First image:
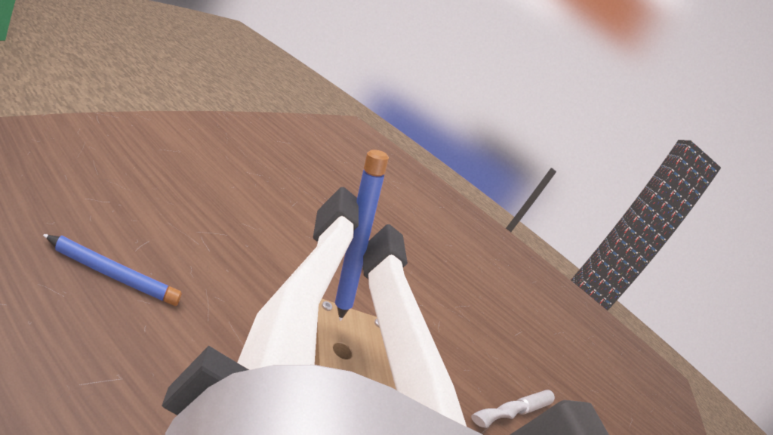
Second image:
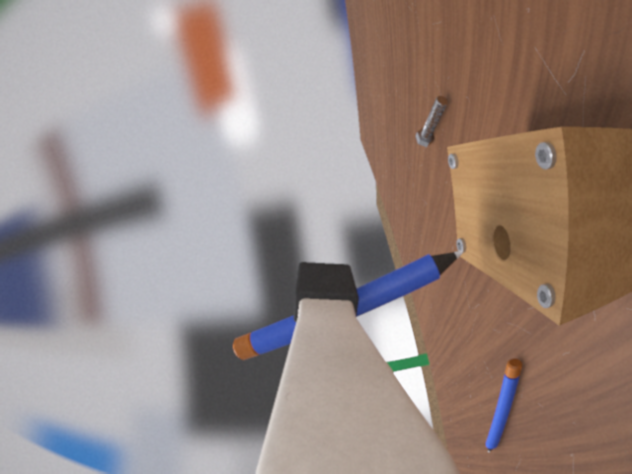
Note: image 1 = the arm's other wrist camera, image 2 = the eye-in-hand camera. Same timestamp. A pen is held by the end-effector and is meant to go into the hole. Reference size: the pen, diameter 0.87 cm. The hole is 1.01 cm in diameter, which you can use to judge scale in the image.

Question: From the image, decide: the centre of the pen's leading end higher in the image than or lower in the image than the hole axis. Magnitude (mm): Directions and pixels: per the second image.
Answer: Lower, 0.3 mm
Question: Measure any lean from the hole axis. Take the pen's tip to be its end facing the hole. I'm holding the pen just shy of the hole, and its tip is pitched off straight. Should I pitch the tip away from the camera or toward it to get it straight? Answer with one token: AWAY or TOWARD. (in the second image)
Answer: AWAY
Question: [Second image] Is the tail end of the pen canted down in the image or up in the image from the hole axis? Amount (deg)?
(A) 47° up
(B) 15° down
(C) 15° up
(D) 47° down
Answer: B
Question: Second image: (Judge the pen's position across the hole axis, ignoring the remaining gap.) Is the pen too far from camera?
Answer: Yes
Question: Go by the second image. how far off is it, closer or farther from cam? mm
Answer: farther, 12.6 mm
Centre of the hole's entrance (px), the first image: [342, 350]
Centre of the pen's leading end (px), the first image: [340, 320]
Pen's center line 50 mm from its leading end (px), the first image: [360, 230]
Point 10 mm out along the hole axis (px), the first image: [352, 337]
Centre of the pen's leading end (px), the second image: [462, 251]
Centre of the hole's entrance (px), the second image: [500, 243]
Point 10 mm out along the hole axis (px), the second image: [471, 249]
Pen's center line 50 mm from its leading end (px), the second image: [323, 316]
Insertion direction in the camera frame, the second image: [0.98, -0.16, -0.07]
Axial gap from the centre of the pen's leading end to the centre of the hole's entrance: 7.7 mm
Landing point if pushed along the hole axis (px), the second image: [482, 247]
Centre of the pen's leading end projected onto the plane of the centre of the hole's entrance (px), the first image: [333, 330]
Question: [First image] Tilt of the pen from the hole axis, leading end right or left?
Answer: Right
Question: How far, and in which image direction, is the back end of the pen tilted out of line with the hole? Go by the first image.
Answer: 17° to the left
